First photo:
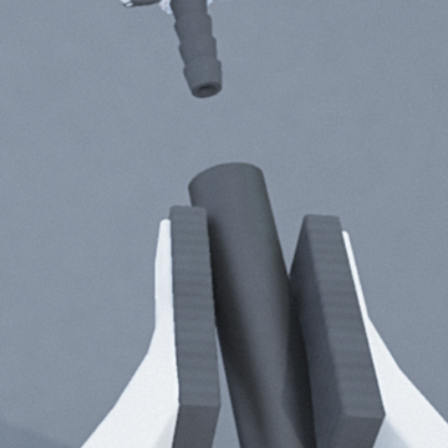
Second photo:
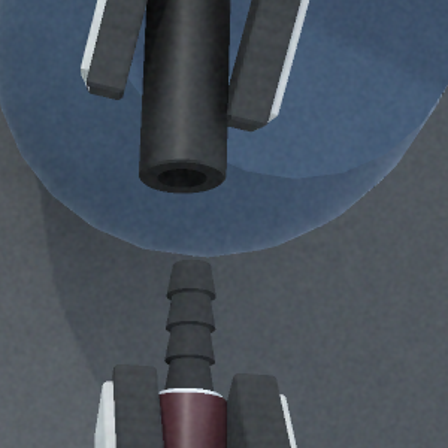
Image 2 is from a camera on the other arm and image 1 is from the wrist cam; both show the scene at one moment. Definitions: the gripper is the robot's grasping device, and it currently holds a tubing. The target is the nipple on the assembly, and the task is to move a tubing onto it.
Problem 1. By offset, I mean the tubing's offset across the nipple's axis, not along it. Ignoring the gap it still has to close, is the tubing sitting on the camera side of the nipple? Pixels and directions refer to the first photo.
No
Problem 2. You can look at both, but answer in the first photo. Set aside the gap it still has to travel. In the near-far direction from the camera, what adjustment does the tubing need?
Move it nearer the camera.
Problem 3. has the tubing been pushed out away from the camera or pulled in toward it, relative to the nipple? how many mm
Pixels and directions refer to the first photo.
pushed out away from the camera, 4 mm
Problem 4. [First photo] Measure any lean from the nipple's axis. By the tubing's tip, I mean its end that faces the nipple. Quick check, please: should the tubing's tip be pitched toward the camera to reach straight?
Yes
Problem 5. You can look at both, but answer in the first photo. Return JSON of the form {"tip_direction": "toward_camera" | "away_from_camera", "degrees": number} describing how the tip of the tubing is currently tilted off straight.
{"tip_direction": "away_from_camera", "degrees": 3}
